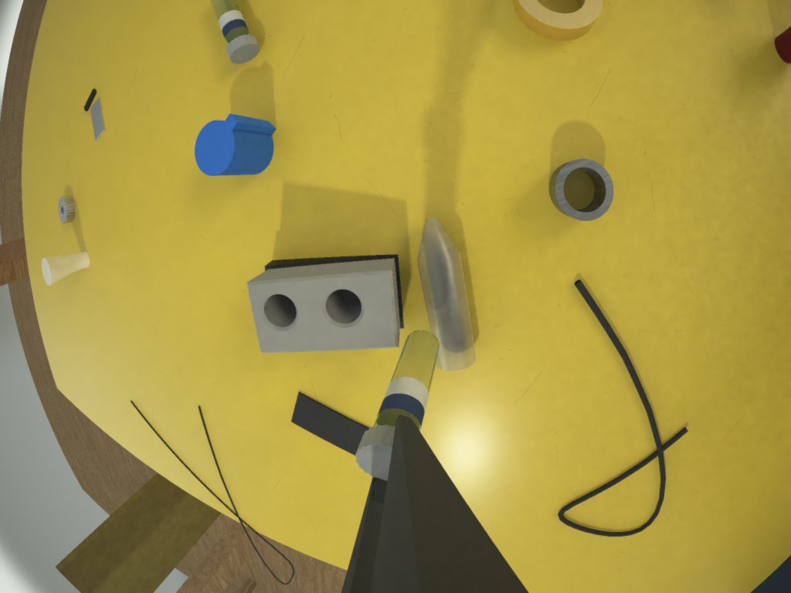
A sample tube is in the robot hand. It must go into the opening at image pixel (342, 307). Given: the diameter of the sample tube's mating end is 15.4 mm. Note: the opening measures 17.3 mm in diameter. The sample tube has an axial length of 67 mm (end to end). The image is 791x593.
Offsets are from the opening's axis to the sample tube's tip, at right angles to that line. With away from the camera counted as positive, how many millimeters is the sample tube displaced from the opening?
5 mm
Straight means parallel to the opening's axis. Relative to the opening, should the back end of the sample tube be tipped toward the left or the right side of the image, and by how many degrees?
Toward the right side, 9 degrees
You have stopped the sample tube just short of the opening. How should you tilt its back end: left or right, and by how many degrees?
Right, 9°
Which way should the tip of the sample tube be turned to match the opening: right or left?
Left
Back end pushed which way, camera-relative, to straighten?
Toward the camera.
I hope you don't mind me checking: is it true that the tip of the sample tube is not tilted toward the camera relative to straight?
No
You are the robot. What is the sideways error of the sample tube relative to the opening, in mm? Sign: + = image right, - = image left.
+39 mm
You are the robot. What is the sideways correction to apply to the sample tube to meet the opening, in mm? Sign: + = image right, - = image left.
-39 mm
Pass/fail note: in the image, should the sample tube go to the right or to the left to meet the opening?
To the left
